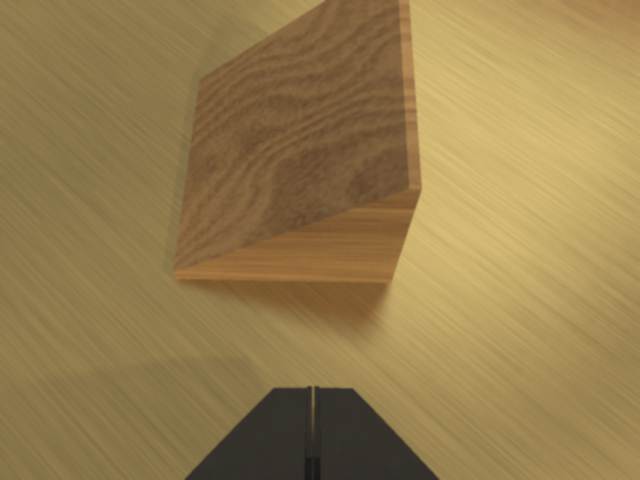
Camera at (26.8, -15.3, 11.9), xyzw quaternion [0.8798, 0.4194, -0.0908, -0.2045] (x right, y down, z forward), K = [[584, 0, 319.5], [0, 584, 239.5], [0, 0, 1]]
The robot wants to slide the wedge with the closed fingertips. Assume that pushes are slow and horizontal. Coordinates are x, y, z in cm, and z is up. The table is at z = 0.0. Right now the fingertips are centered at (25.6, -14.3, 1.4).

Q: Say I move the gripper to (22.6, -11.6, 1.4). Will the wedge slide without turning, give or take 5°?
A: Yes.

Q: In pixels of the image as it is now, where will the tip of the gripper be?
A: (321, 217)
